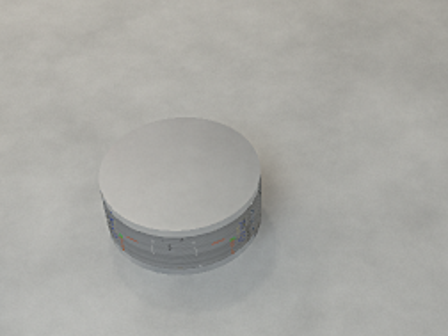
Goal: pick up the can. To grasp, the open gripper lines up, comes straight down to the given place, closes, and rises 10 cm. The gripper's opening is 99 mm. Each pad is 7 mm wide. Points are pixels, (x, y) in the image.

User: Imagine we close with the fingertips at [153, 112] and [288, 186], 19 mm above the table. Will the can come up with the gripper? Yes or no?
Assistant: No
